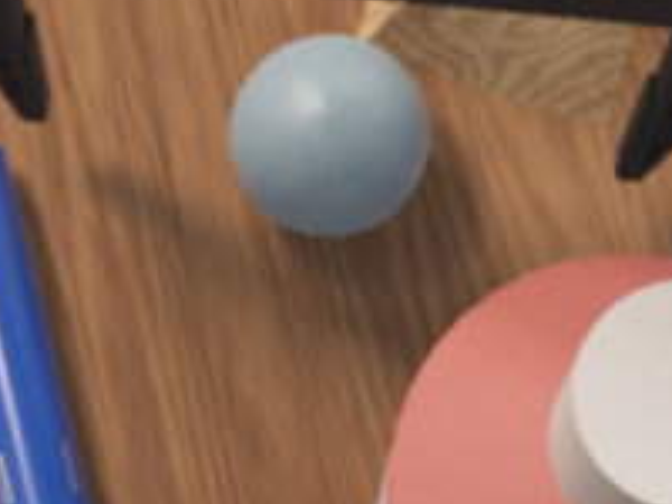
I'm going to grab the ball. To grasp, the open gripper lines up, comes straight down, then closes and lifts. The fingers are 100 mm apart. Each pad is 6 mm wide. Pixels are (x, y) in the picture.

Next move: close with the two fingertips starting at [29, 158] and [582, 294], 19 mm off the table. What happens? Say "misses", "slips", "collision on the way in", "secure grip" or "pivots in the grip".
slips
